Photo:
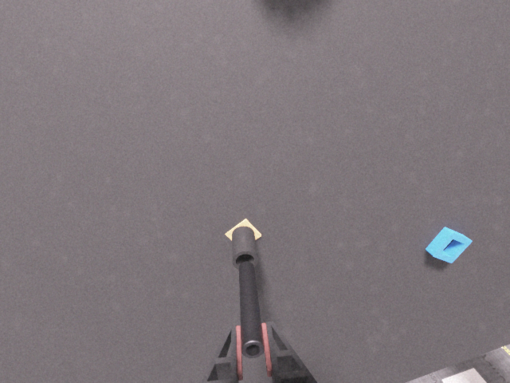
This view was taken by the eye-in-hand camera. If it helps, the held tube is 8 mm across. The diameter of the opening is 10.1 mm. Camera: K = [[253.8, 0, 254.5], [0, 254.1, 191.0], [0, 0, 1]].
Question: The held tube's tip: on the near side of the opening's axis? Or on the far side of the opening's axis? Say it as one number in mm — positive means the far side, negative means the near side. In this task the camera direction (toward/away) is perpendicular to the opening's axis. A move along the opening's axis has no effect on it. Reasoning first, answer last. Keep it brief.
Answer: Leading end at x=246, y=268, opening at x=245, y=261
Gap along the axis ≈ 5.7 mm
Pushed straight in, it lands at x=245, y=260
Its miss has a component of 0.9 px to the near side
Scale that way ≈ 1.37 px/mm
Offset = 0.9 / 1.37 = 0.7 mm
Final answer: -0.7
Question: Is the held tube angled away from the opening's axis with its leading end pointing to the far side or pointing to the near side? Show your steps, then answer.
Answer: Leading end at x=246, y=268
30 mm back along its center line: x=250, y=312
If it were straight, that would be at x=250, y=322
The difference has a component of 8.4 px to the near side
At about 1.53 px/mm, that's 8.4 / 1.53 = 5.5 mm
Its back end leans asin(5.5 / 30) = 11° that way, so its leading end points to the far side
Final answer: far side
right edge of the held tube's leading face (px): x=254, y=267
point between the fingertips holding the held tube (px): x=251, y=327
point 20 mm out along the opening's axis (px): x=247, y=291
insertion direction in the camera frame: [-0.09, -0.49, 0.87]
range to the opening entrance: 14.2 cm
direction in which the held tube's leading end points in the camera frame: [-0.08, -0.32, 0.94]
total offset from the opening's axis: 0.8 mm
